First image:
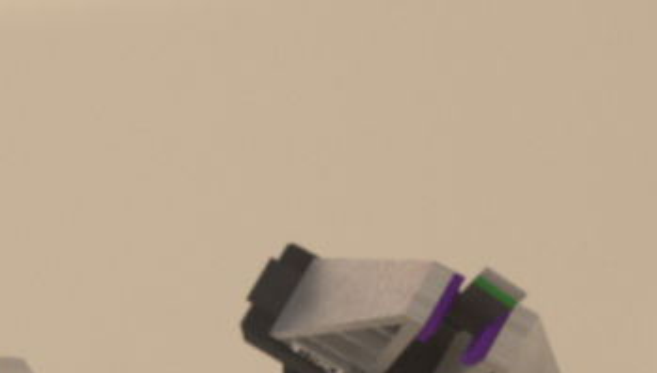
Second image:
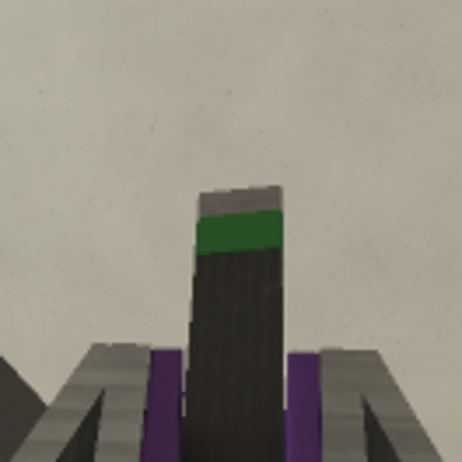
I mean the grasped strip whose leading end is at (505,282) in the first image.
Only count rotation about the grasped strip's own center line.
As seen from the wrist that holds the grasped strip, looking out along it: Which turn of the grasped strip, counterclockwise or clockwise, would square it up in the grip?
clockwise

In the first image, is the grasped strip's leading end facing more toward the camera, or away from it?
toward

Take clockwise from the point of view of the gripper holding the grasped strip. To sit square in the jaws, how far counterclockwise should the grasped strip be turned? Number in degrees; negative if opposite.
-9

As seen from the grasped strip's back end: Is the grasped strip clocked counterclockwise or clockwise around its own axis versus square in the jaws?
counterclockwise

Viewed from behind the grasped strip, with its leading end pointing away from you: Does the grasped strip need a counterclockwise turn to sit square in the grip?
no
